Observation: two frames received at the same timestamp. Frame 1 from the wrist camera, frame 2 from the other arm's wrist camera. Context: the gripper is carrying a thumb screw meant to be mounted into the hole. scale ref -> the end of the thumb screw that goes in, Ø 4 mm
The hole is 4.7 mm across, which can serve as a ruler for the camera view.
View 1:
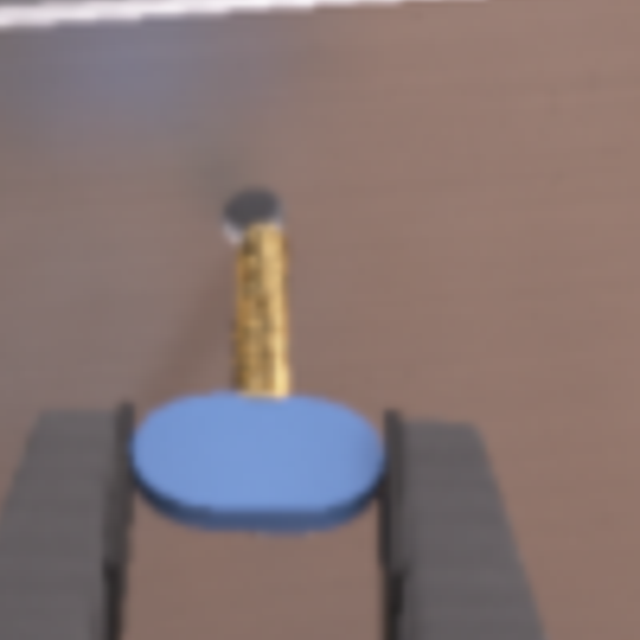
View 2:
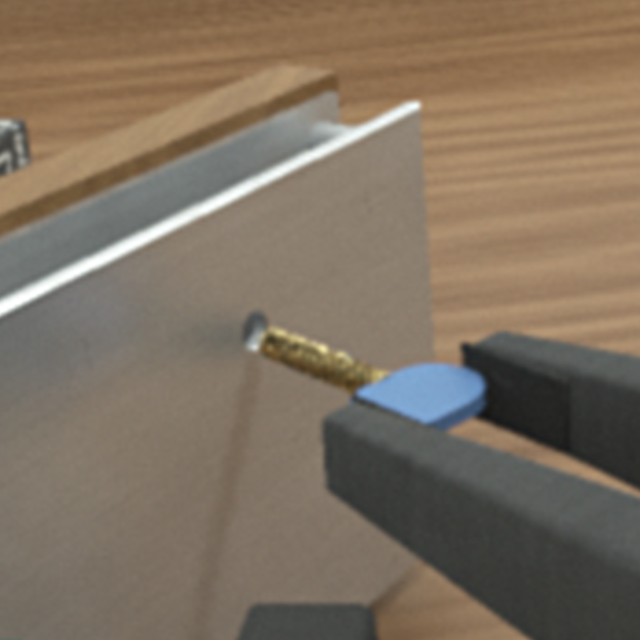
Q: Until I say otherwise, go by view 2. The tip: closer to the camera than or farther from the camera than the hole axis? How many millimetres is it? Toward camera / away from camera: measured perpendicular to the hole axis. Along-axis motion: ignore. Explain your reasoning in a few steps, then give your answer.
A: View 2: tip at [269, 342], hole at [254, 329]
View 1: tip at [264, 245], hole at [253, 215]
Let g be the gap along the axis, d the offset away from view 2's camera, and s the offset downward in view 2
s ≈ 1.2 mm
In view 2 it looks 2.1 mm out along the axis: 0.81 g + 0.59 d = 2.1
In view 1 it looks 0.0 mm across the axis (right is positive): 0.69 d - 0.73 s = 0.0
Solving: g = 1.7 mm, d = 1.3 mm
Answer: Farther, 1.3 mm
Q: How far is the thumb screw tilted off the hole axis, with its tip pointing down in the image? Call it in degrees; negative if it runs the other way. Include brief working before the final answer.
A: Tip at [269, 342]
30 mm back along its center line: [443, 414]
If it were straight, that would be at [476, 386]
The difference has a component of 33.3 px down in the image
At about 8.69 px/mm, that's 33.3 / 8.69 = 3.8 mm
Its tail end leans asin(3.8 / 30) = 7° that way, so its tip points up in the image
Answer: -7
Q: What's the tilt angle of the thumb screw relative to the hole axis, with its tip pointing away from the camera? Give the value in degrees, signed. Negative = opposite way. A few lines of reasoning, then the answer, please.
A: Tip at [269, 342]
30 mm back along its center line: [443, 414]
If it were straight, that would be at [476, 386]
The difference has a component of 21.1 px closer to the camera
At about 4.18 px/mm, that's 21.1 / 4.18 = 5.0 mm
Its tail end leans asin(5.0 / 30) = 10° that way, so its tip points farther from the camera
Answer: 10
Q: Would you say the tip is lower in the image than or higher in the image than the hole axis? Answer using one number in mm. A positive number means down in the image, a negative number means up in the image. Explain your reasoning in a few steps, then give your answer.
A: Tip at [269, 342], hole at [254, 329]
Gap along the axis ≈ 1.7 mm
Pushed straight in, it lands at [258, 340]
Its miss has a component of 9.7 px down in the image
Scale that way ≈ 8.0 px/mm
Offset = 9.7 / 8.0 = 1.2 mm
Answer: 1.2
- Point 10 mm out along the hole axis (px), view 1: [279, 288]
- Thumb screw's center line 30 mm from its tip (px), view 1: [256, 503]
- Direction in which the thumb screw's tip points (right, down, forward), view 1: [0.02, -0.66, 0.75]
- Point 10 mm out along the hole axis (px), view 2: [320, 343]
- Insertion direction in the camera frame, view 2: [-0.87, -0.15, 0.47]
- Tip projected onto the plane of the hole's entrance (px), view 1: [259, 233]
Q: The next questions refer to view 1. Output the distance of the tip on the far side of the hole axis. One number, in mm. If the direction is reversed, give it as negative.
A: 1.8
